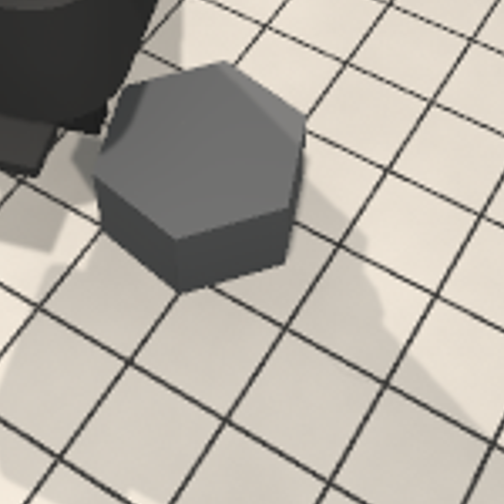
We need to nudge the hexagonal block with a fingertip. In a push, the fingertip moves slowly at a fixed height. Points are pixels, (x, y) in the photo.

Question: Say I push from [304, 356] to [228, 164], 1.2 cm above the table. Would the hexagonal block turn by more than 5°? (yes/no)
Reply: yes
